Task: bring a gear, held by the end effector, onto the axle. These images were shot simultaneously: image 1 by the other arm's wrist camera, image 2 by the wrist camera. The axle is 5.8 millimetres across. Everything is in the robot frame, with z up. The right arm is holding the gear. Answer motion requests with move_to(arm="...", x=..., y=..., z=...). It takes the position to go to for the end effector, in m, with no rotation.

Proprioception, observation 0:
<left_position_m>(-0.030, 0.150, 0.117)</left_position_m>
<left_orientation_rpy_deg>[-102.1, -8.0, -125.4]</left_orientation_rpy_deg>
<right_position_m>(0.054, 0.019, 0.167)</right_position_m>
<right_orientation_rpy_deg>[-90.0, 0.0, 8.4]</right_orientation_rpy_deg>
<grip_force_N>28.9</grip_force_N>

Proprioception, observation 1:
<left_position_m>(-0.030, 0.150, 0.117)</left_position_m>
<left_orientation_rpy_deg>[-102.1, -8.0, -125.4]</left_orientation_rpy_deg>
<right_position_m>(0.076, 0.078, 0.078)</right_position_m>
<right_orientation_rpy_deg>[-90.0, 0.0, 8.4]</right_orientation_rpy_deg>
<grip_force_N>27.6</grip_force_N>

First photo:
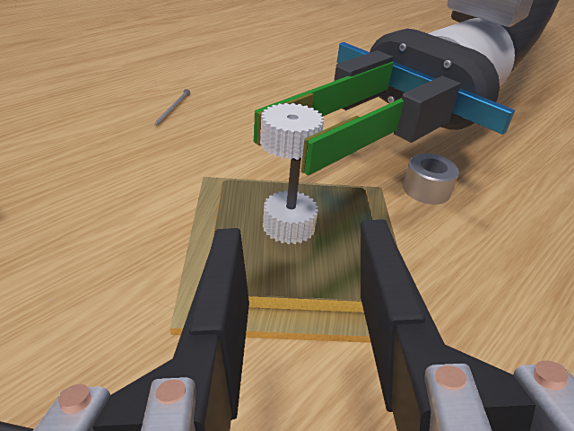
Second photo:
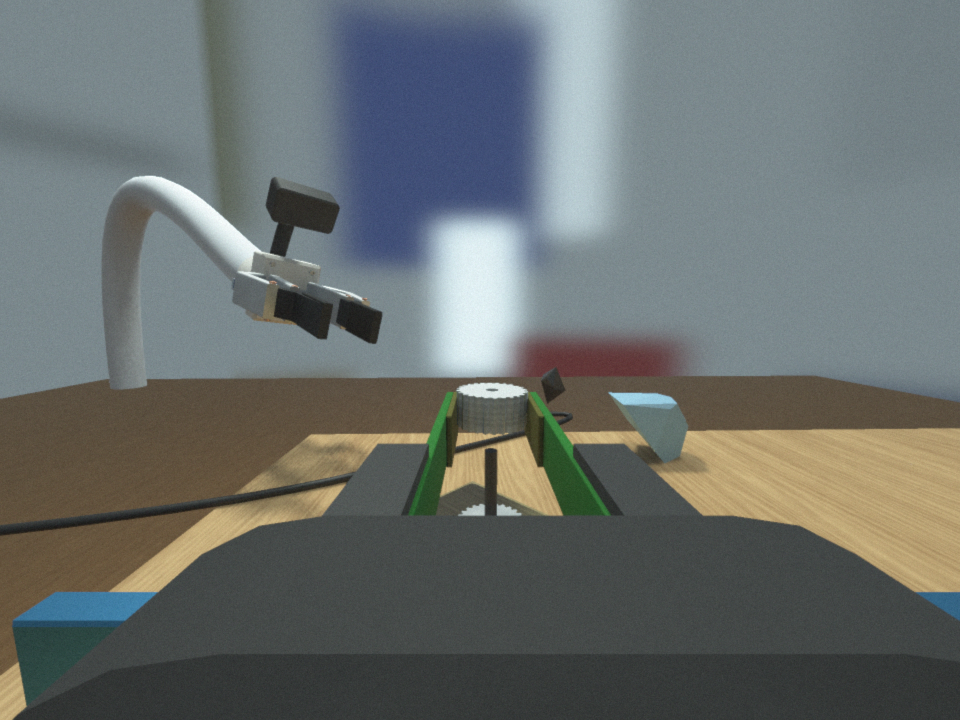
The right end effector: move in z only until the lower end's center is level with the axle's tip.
move_to(arm="right", x=0.076, y=0.078, z=0.067)
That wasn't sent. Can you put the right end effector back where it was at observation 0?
move_to(arm="right", x=0.054, y=0.019, z=0.167)
